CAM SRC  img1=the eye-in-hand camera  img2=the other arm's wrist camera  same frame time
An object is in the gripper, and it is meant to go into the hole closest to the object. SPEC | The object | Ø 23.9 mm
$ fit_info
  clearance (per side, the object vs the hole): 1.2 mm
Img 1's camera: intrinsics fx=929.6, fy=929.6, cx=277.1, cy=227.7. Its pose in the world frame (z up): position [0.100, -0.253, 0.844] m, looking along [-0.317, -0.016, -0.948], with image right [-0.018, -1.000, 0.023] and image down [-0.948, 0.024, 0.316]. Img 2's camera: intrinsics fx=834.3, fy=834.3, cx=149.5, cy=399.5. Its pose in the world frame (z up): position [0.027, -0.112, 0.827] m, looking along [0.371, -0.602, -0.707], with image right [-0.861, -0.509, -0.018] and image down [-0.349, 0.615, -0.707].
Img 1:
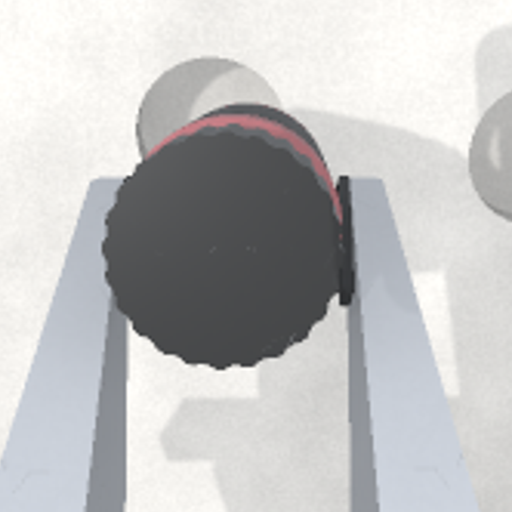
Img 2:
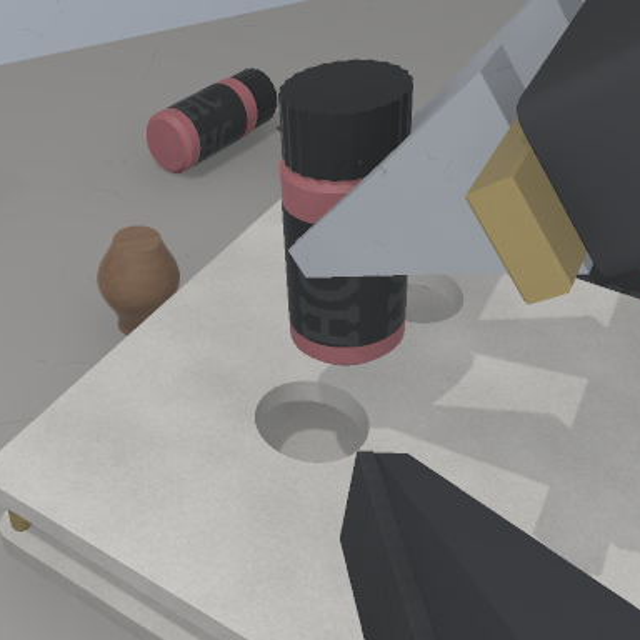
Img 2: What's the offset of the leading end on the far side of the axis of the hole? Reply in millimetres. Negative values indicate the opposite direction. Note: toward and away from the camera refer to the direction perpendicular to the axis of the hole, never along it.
+5.4
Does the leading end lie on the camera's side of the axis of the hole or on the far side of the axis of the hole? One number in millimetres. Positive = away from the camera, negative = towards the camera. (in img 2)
+5.4
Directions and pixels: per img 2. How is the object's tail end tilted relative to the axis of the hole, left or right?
left
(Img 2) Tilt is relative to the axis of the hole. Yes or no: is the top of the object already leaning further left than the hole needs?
yes
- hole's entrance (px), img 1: [212, 133]
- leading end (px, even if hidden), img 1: [248, 181]
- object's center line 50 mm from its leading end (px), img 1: [226, 243]
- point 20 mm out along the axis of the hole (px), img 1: [206, 162]
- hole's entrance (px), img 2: [311, 419]
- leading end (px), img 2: [346, 335]
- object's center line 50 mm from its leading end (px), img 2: [344, 113]
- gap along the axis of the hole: 22.0 mm
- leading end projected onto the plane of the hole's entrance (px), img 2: [332, 407]
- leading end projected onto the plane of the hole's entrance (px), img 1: [249, 147]
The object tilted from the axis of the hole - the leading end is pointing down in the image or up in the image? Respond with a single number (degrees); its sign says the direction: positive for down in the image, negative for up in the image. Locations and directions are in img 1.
+9
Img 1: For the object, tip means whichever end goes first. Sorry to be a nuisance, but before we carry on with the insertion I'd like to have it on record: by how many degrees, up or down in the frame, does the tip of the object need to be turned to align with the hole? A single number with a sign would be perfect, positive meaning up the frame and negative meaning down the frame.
+9°
